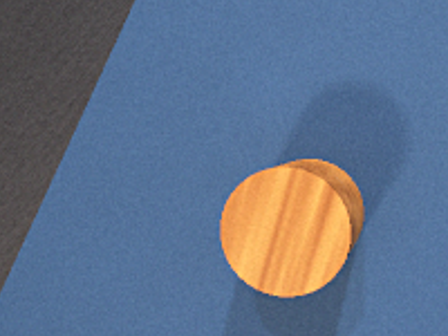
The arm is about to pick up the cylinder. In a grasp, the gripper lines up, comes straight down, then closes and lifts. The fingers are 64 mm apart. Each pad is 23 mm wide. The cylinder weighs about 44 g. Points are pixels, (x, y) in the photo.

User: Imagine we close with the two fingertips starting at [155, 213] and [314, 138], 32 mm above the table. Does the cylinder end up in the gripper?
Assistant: No
